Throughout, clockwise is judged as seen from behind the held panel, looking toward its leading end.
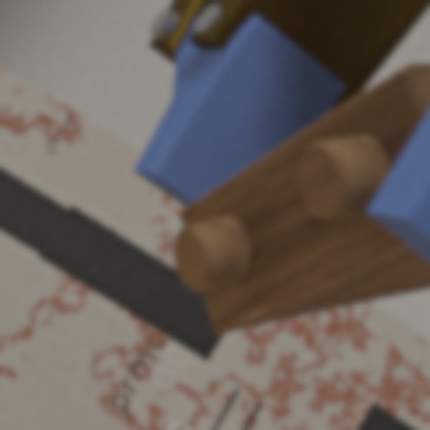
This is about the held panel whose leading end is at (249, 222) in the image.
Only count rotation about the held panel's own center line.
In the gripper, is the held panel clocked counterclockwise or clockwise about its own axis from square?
clockwise
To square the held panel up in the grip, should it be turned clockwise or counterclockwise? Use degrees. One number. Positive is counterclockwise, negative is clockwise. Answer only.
23
